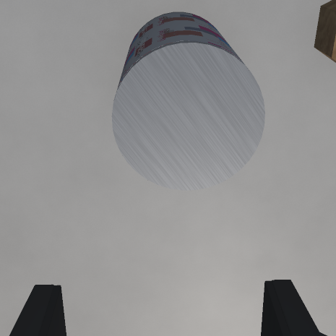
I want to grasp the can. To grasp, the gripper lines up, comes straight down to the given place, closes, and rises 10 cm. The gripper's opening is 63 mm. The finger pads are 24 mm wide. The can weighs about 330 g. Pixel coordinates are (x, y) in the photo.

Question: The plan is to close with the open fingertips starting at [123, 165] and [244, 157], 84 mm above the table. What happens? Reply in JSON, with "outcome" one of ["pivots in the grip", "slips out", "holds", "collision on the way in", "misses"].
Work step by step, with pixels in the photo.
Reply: Way in: clear.
The fingers overlap it by 38 mm from their tips.
They meet a corner or a slope.
That's too steep for friction to hold.
Answer: {"outcome": "slips out"}
